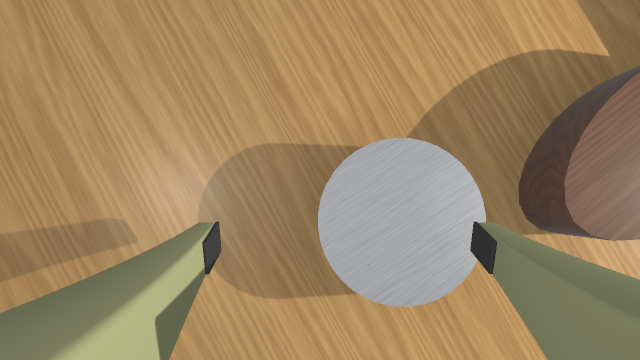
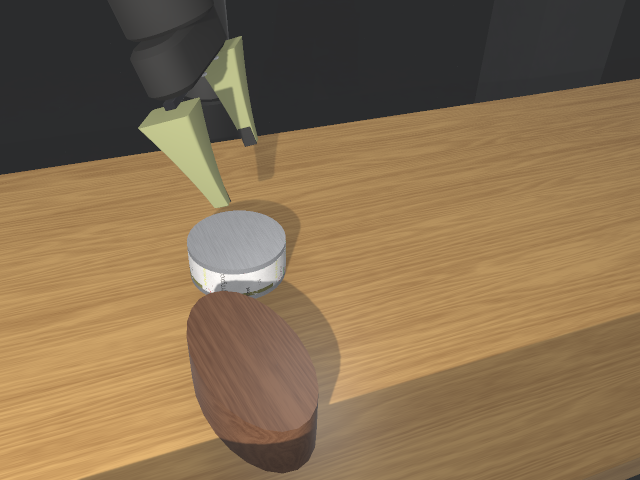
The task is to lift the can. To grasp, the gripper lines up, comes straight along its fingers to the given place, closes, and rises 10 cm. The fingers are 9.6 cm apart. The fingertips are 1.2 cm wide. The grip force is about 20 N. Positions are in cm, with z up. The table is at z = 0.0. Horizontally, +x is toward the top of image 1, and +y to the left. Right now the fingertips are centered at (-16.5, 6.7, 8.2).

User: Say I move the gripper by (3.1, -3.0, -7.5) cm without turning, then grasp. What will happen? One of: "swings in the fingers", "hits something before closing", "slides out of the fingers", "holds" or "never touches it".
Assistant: holds

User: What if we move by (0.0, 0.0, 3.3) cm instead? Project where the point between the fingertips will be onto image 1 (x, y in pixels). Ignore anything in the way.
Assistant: (353, 244)

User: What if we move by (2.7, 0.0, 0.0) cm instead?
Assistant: (345, 166)
